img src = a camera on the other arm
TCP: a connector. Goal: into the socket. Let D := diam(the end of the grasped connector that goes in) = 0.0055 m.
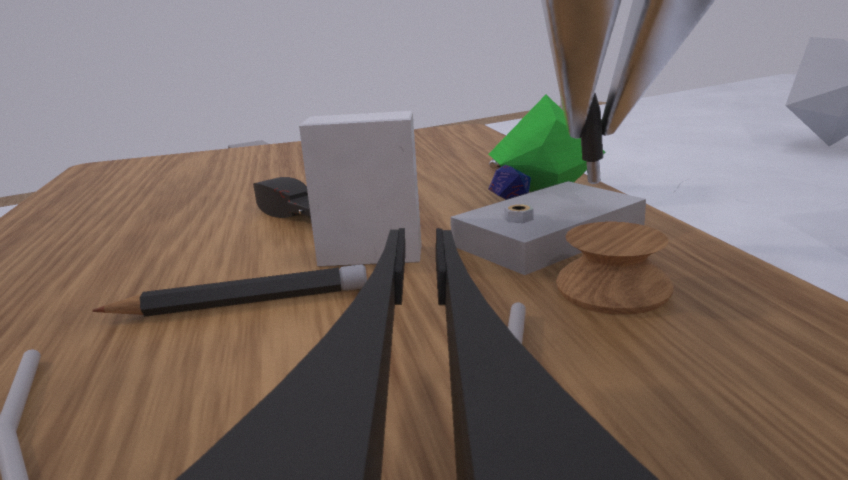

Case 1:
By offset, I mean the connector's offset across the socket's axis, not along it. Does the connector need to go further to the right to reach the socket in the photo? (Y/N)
N
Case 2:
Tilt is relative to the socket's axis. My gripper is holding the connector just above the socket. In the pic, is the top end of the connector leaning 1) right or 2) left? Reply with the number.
2
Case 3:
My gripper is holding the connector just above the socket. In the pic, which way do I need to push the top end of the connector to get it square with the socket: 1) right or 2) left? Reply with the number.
1
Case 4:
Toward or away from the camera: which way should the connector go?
Toward the camera
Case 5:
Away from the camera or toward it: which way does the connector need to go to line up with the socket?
toward
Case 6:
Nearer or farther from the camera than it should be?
farther
